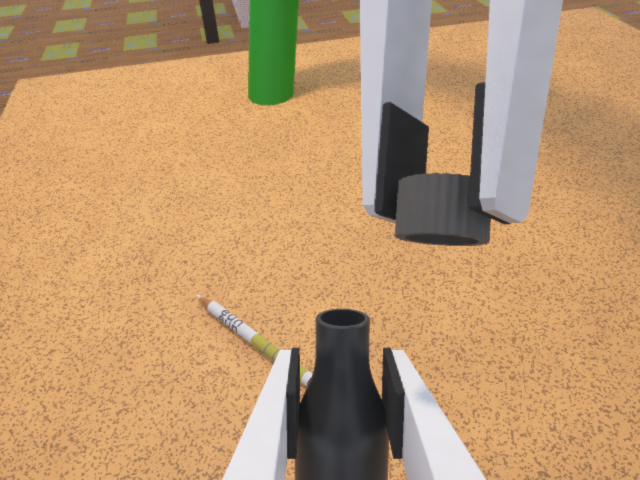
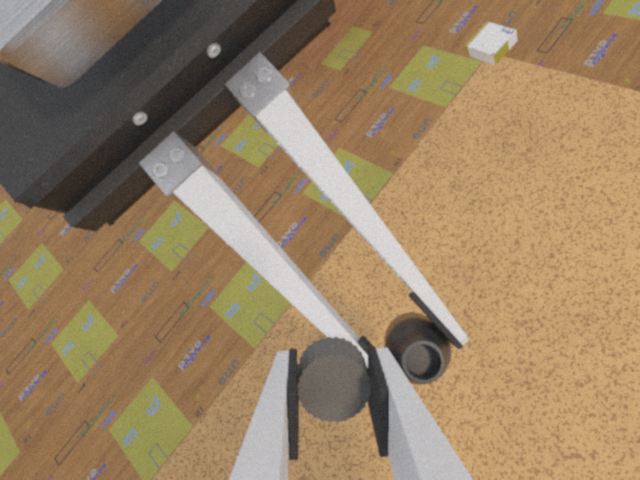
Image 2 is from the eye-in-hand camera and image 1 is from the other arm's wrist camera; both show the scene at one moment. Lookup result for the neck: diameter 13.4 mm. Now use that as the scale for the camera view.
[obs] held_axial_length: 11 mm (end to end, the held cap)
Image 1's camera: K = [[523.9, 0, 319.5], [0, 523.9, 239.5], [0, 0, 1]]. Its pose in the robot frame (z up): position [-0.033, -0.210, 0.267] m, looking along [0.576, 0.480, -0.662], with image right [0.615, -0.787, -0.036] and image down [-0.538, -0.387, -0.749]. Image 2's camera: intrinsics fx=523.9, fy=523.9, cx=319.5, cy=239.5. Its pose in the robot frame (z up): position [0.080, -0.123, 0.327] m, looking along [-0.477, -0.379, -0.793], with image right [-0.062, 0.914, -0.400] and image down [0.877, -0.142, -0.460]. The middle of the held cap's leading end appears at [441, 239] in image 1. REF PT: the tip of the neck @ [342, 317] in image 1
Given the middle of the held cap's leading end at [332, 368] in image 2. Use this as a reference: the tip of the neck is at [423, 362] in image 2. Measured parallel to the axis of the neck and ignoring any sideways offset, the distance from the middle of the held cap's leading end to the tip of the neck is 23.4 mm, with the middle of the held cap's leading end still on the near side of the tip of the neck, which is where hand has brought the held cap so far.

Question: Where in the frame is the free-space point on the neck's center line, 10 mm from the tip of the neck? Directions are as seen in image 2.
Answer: [425, 366]
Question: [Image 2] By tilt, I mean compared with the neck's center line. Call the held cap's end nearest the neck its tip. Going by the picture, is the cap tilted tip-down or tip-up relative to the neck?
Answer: tip-up
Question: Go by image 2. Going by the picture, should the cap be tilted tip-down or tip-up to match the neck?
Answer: tip-down
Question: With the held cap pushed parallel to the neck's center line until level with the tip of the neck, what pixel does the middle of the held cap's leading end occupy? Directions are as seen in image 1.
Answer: [435, 348]
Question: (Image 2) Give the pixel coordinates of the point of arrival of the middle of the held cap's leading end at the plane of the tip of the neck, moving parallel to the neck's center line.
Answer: [339, 357]
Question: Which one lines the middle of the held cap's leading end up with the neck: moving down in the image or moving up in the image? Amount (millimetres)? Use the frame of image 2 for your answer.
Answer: down, 1.0 mm
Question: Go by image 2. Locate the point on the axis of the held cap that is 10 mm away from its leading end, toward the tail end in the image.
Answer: [334, 386]
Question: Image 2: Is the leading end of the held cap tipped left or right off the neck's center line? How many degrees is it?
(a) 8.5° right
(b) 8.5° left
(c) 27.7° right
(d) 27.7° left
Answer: b
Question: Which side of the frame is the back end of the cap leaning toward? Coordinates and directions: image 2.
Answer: Right
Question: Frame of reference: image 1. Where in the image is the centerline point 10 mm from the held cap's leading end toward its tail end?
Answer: [444, 191]
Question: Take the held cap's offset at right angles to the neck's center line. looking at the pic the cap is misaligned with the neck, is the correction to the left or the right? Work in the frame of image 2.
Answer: to the right
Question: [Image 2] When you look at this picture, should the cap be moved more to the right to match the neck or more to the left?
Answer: right
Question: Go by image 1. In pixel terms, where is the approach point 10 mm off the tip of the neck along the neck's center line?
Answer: [343, 278]
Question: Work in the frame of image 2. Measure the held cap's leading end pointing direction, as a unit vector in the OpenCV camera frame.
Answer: [-0.03, -0.22, 0.98]
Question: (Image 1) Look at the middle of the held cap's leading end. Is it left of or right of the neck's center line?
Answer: right
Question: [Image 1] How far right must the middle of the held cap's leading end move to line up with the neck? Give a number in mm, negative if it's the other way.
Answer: -21.0
